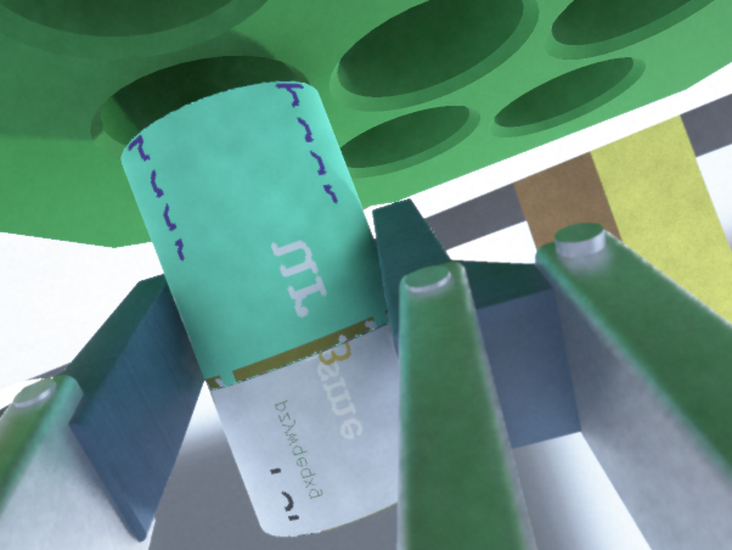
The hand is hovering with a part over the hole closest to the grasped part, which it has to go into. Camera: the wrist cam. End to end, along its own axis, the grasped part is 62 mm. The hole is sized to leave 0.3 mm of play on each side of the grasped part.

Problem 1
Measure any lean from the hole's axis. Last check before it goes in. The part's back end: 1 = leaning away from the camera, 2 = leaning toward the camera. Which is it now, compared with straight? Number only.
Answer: 1
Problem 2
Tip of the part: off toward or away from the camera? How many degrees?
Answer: Toward, 6°
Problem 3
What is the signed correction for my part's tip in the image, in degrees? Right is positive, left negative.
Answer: 5°
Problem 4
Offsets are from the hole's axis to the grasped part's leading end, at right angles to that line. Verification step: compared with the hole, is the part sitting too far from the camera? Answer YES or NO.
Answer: NO
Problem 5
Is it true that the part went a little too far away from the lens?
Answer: No
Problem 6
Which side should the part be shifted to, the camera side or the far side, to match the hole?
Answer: The far side, 6.3 mm.
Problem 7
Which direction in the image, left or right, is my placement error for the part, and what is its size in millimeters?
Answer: Right, 2.2 mm
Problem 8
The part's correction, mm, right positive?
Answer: -2.2 mm
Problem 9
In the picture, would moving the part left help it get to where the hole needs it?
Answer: Yes
